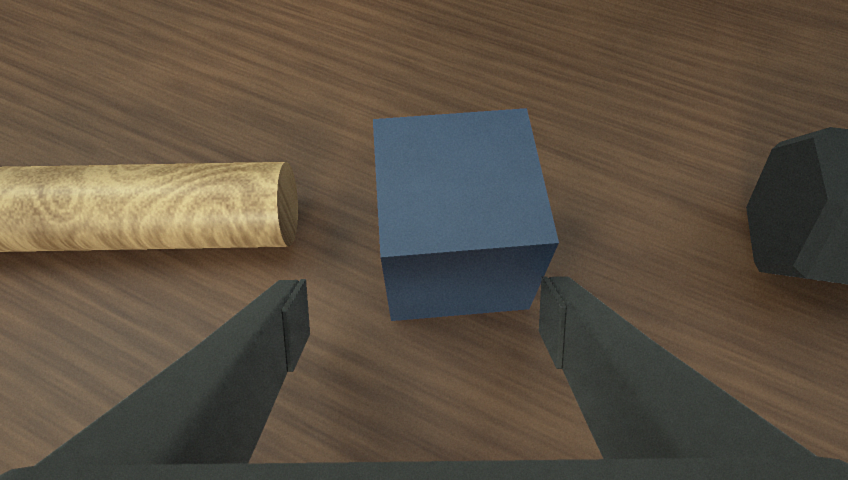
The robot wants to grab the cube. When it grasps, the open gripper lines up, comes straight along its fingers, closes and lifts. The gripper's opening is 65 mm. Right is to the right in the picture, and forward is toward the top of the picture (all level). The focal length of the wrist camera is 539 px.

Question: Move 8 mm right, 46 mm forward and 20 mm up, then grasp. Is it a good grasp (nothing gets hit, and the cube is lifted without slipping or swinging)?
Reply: Yes
